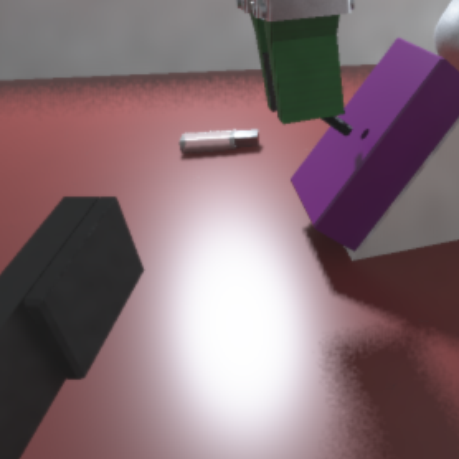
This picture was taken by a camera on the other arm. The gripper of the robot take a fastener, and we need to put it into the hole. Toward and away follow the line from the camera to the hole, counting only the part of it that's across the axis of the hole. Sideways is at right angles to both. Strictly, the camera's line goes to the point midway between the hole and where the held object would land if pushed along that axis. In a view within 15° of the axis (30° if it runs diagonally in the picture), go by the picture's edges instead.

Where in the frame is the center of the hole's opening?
[364, 134]

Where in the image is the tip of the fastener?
[348, 131]

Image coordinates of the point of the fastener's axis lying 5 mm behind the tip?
[339, 124]

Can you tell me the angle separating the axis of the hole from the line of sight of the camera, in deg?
67°

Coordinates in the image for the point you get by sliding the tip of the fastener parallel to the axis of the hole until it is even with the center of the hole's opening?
[359, 139]

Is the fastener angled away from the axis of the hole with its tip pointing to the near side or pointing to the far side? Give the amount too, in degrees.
Can't tell exactly from this view: probably between 27° to the near side and 7° to the far side. I'd look again from closer, or from another side.
